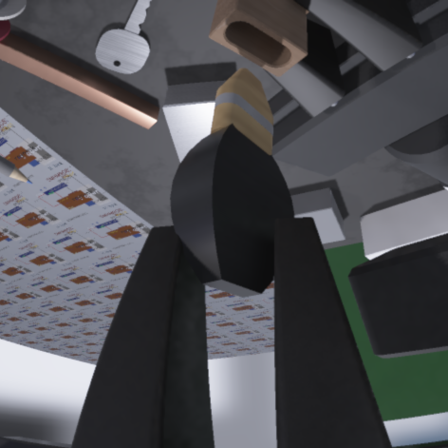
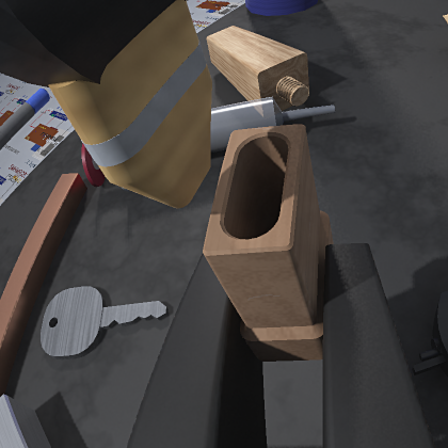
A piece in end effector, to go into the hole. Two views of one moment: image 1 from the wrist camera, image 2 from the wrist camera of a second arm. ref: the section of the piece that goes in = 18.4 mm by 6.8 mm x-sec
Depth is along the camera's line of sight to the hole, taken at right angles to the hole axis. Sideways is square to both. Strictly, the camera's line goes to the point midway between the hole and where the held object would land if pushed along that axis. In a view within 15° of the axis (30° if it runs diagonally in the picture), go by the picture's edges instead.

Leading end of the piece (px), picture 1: (249, 77)
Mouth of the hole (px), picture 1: (258, 45)
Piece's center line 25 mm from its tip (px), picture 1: (241, 156)
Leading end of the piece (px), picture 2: (191, 183)
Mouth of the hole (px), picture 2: (256, 180)
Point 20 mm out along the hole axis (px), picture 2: (220, 52)
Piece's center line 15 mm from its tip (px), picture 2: (145, 90)
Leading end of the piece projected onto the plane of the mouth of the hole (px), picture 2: (200, 203)
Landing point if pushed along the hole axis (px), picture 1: (250, 68)

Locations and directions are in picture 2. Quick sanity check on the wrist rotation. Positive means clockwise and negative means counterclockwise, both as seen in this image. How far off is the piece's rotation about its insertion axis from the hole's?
16°

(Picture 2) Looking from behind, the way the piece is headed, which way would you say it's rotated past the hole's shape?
Clockwise.

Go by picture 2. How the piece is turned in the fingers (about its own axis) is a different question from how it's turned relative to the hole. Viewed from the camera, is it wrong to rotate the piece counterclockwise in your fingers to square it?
Yes

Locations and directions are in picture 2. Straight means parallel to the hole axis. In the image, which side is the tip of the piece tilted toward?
Right

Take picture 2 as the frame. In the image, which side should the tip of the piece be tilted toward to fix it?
Left

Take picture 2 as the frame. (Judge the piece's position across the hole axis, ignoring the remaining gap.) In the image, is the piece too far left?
Yes

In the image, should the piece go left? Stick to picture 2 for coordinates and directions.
No
